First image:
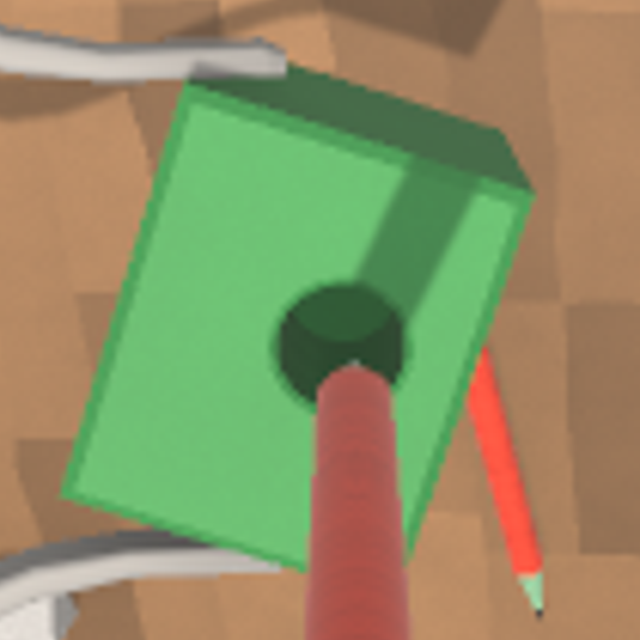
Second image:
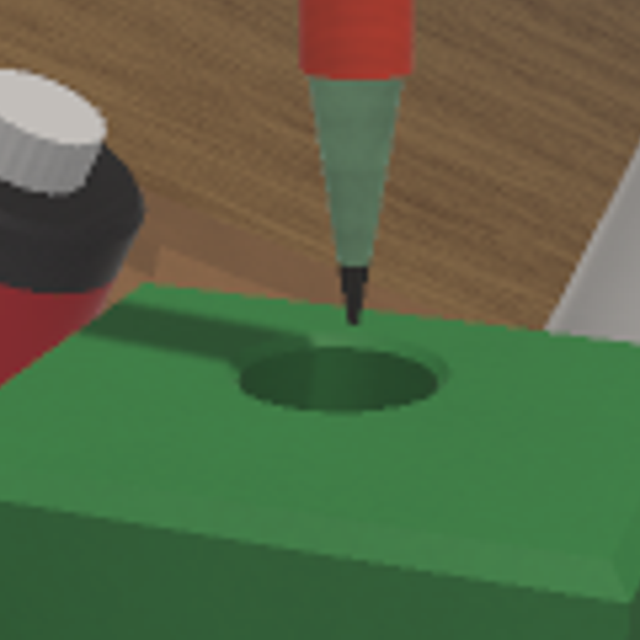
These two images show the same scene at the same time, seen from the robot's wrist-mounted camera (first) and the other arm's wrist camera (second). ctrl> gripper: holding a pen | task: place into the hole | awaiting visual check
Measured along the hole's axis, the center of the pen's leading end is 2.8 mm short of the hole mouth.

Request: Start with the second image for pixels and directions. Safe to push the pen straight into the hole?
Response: Yes. It's lined up and straight, so guide it straight in.
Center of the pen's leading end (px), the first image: (353, 364)
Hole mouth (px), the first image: (341, 349)
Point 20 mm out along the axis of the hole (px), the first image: (340, 396)
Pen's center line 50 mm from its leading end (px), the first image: (356, 507)
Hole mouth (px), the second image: (338, 370)
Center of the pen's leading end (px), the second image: (353, 323)
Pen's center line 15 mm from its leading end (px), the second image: (355, 94)
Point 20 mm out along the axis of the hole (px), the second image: (340, 63)
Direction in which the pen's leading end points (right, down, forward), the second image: [0.02, 0.93, 0.38]
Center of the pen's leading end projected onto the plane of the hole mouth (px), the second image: (352, 364)
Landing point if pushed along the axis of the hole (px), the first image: (353, 358)
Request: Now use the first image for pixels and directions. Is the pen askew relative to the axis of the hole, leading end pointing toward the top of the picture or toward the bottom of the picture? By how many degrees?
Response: Up, 0.1°
